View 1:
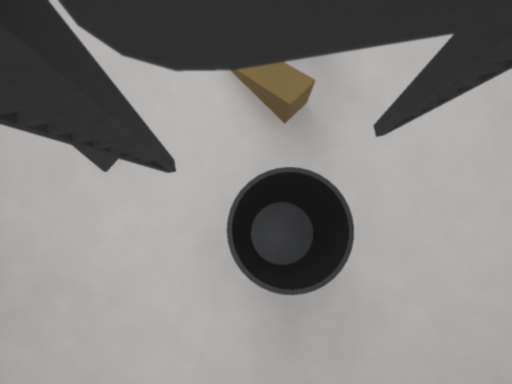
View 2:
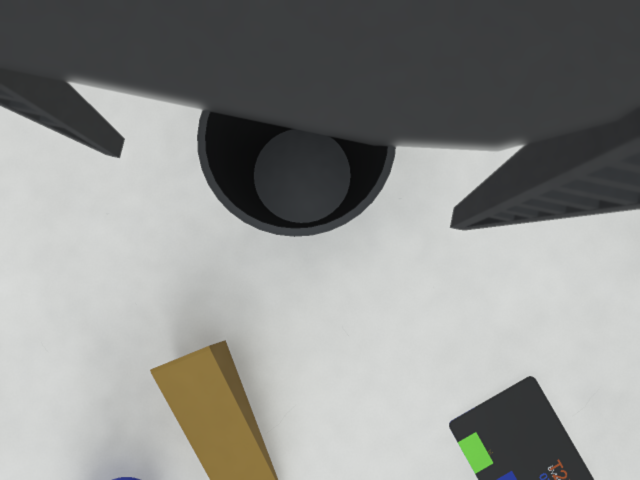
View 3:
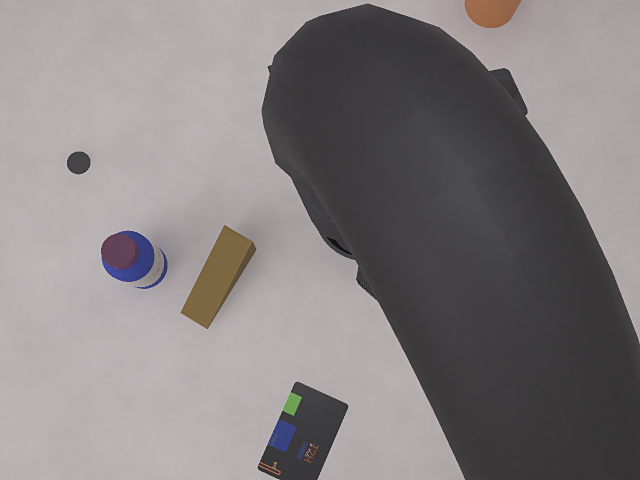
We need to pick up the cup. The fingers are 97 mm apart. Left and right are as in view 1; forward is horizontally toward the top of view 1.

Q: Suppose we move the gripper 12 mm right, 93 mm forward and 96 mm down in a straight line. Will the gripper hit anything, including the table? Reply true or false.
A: false
